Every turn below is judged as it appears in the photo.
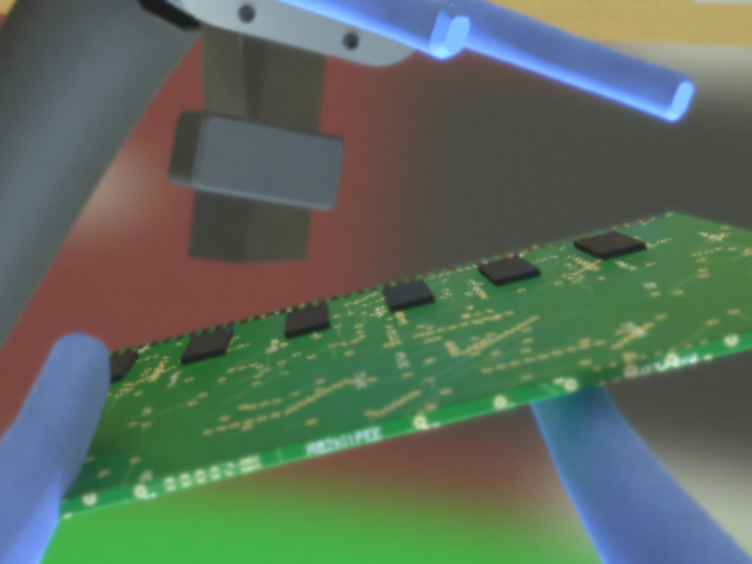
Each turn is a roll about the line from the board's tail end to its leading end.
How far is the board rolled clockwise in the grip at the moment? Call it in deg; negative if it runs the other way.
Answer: -13
